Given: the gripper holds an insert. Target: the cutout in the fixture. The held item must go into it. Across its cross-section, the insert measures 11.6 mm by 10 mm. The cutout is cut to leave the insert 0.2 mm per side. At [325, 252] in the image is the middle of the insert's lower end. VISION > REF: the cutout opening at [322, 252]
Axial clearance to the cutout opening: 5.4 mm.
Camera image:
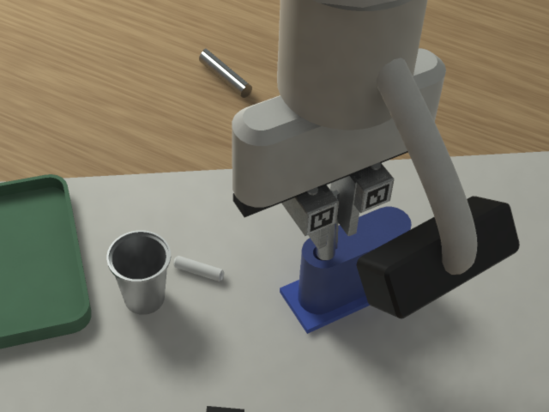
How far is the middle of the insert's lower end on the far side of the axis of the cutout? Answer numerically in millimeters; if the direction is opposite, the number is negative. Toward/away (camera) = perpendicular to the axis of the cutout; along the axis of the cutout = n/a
-3.6
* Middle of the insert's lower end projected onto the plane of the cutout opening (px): [324, 258]
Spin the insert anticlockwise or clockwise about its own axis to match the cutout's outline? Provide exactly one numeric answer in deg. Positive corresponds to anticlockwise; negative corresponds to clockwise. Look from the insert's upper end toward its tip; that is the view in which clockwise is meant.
-3
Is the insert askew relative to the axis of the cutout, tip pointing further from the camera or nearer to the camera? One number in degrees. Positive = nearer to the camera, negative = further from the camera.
-2
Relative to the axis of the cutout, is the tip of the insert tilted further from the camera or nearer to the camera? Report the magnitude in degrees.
2° further
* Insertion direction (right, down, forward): [-0.03, 0.64, 0.76]
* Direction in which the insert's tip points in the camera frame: [0.03, 0.62, 0.79]
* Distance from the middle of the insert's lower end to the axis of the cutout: 3.9 mm
